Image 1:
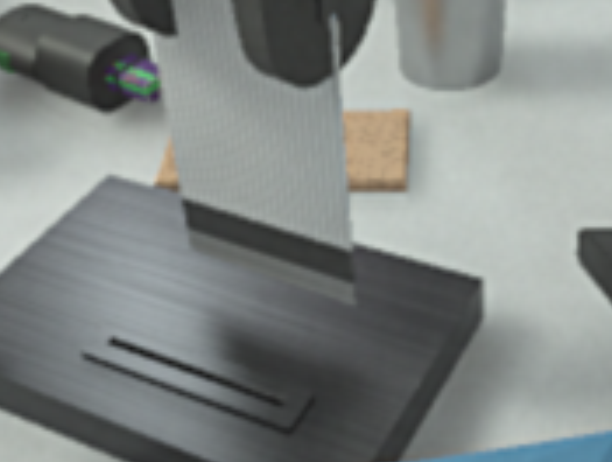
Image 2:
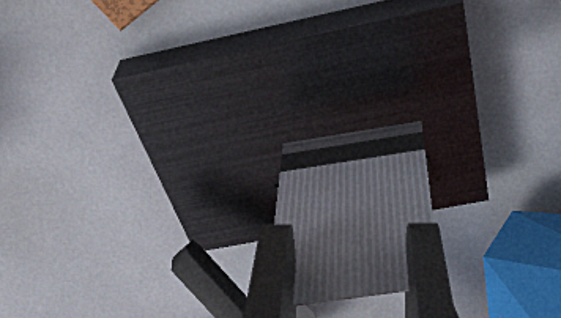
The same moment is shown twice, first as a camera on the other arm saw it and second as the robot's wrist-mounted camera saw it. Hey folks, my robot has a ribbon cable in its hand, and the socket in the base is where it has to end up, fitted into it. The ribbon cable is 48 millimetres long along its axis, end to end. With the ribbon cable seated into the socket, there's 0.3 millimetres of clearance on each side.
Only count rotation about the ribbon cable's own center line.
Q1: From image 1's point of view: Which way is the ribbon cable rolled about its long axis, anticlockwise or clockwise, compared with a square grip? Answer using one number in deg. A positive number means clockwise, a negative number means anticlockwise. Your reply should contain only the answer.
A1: -10
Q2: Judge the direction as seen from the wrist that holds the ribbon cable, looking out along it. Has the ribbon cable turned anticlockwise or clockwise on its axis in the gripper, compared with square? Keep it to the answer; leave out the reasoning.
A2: anticlockwise
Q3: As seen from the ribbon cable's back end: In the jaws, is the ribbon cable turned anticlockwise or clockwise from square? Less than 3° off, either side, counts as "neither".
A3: anticlockwise
